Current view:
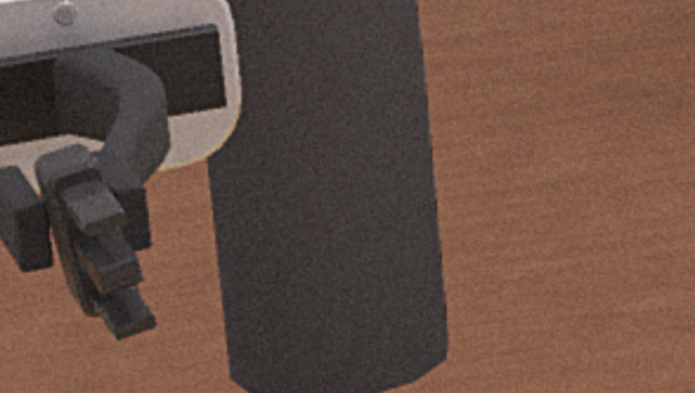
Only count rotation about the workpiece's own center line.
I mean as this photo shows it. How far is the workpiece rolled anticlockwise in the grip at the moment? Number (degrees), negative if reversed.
9
